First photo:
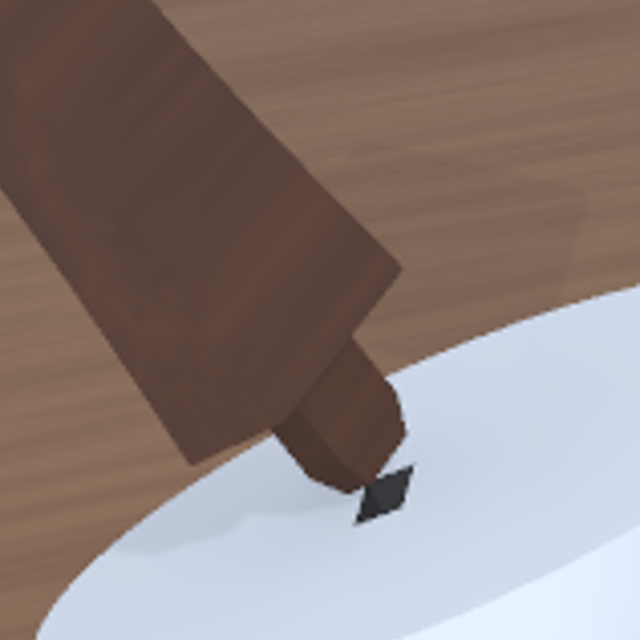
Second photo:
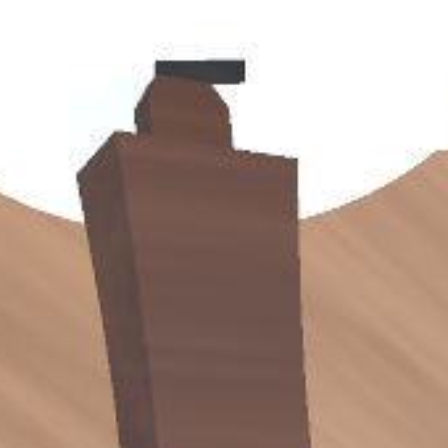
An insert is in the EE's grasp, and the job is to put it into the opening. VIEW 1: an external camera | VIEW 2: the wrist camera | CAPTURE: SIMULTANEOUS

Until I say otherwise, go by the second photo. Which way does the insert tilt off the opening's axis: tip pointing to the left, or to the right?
left

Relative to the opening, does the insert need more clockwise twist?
No.

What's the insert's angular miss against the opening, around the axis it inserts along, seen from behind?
26 degrees clockwise

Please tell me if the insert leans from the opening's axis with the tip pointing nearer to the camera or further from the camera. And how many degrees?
12° nearer

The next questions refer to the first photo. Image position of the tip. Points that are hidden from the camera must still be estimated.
[377, 465]

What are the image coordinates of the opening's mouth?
[384, 494]

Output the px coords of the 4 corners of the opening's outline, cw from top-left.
[367, 481], [415, 463], [402, 507], [353, 526]

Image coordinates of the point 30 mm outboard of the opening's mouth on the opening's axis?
[190, 97]

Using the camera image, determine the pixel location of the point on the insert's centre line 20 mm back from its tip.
[193, 238]

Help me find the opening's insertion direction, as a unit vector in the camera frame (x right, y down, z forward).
[0.46, 0.87, 0.17]

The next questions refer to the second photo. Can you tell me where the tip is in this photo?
[179, 85]

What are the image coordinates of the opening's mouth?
[200, 72]

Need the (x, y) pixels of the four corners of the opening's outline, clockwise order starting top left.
[154, 61], [245, 58], [244, 83], [155, 86]

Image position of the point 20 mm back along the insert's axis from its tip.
[199, 278]

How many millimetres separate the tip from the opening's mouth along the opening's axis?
1.5 mm

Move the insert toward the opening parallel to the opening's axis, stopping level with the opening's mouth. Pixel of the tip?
[178, 73]

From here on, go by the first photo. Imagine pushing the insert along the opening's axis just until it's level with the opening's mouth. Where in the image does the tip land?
[387, 484]
